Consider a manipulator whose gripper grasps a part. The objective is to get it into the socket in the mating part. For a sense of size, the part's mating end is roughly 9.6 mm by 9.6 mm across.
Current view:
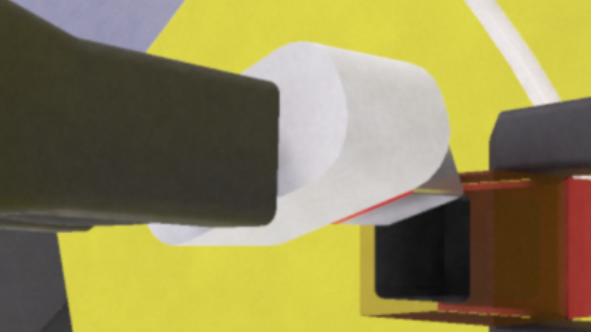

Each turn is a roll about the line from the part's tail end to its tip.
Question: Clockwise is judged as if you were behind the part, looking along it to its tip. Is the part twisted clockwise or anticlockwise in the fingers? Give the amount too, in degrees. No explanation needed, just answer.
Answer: 17° anticlockwise

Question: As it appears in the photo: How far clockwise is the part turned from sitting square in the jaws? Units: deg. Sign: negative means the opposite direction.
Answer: -17

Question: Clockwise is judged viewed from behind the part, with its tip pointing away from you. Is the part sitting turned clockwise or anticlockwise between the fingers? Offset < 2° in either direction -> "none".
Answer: anticlockwise
